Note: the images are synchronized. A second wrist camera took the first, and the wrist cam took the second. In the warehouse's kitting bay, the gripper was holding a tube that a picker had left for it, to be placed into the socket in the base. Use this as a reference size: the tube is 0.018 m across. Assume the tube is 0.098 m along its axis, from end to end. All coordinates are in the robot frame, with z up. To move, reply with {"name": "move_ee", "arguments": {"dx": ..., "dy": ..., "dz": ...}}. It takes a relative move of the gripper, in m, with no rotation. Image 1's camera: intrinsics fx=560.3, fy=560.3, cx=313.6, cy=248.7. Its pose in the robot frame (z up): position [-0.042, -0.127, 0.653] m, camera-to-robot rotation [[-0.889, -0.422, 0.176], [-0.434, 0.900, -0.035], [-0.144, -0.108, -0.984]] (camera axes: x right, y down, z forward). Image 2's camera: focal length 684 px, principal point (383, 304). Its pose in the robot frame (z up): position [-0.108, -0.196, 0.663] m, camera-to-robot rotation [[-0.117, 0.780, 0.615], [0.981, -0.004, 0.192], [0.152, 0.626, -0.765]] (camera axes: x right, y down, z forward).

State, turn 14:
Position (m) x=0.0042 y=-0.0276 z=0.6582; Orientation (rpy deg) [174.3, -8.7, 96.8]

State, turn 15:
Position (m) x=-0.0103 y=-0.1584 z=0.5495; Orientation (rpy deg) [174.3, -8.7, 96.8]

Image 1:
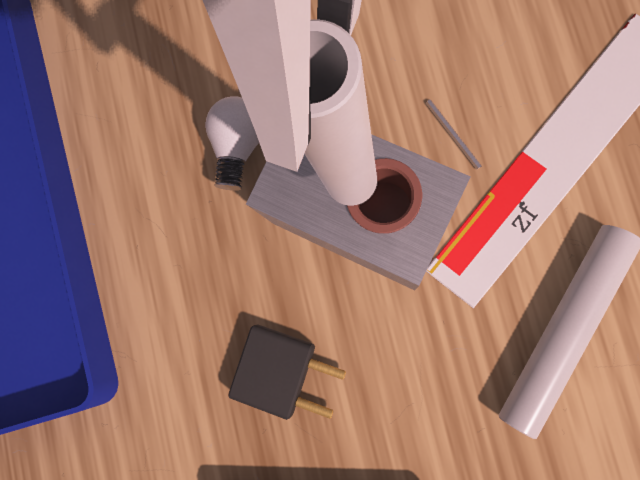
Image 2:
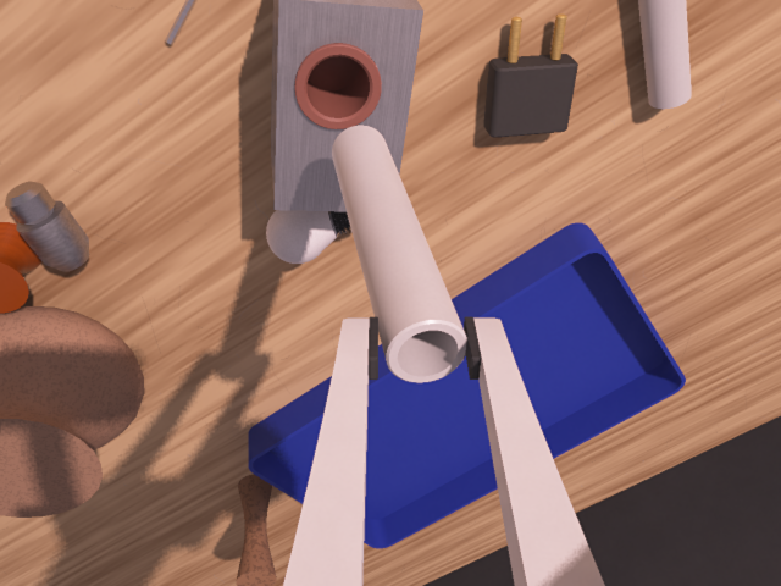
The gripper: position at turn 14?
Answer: x=0.0042 y=-0.0276 z=0.6582

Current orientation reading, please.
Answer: [174.3, -8.7, 96.8]

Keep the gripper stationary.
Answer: {"name": "move_ee", "arguments": {"dx": 0.0000, "dy": 0.0000, "dz": 0.0000}}
